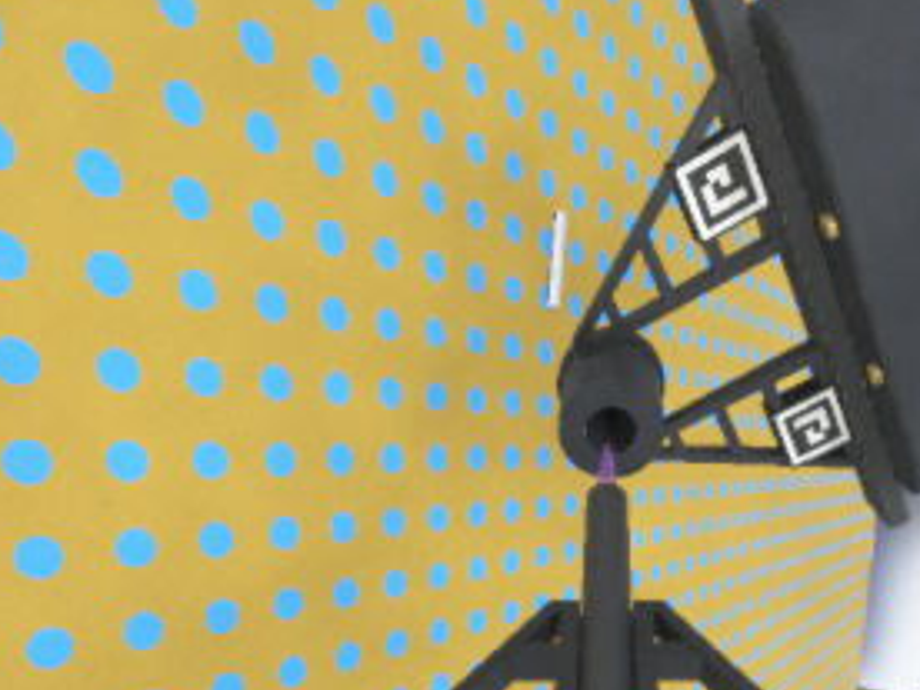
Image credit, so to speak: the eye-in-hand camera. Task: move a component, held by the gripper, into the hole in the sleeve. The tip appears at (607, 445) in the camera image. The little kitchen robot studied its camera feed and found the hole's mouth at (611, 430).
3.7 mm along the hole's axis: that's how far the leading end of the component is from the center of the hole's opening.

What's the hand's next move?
It's lined up and straight, so slide it straight in.
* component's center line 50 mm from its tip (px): (606, 572)
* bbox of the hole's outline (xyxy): [585, 406, 636, 454]
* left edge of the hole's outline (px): (585, 431)
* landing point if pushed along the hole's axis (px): (607, 438)
